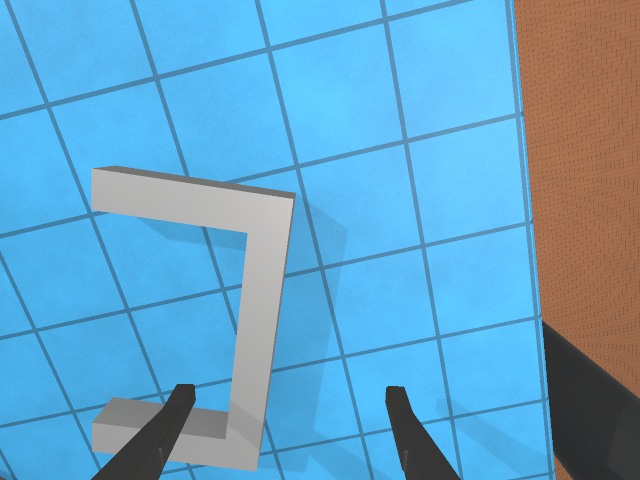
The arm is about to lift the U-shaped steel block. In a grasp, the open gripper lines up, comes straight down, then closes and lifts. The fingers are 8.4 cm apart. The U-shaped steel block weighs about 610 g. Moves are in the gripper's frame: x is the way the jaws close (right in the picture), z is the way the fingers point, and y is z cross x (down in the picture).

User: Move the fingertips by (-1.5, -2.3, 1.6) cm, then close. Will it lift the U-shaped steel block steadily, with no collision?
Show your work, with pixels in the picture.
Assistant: Open fingertips: (171, 328) and (350, 330)
Their height above the table: 0.7 cm
Way in: clear.
The fingers overlap it by 1.1 cm from their tips.
Width at the pads: 1.7 cm
Once gripped, the pads press on it about 5° from head-on.
Weight: about 610 g
Center of mass: (216, 330), 1.9 cm horizontally from the middle of where it's gripped
The pads can hold that.
Answer: Yes

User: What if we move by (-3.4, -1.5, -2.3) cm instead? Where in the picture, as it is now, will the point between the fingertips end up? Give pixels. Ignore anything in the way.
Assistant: (195, 396)

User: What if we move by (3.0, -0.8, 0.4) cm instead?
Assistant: (358, 372)
